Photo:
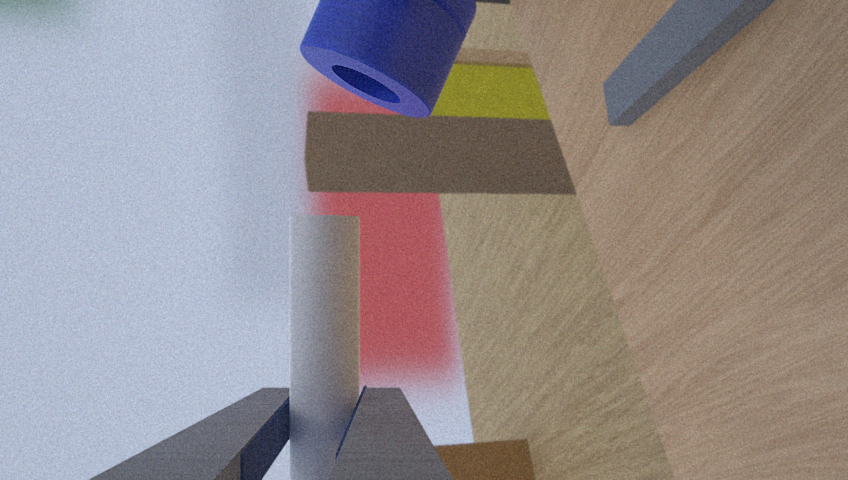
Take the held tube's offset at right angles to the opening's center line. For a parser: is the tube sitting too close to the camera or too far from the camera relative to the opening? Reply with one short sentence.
It is too far from the camera.
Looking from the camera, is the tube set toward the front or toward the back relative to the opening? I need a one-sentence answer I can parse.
It is set toward the back.
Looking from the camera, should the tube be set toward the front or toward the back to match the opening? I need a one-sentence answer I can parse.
It should be set toward the front.
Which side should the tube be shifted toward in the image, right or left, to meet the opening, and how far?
Left, 3 mm
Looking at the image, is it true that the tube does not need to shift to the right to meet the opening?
Yes
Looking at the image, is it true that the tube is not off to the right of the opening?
No
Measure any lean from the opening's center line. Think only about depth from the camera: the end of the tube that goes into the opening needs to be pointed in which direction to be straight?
Toward the camera
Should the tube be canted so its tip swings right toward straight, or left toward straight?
Right
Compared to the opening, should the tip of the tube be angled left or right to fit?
Right.
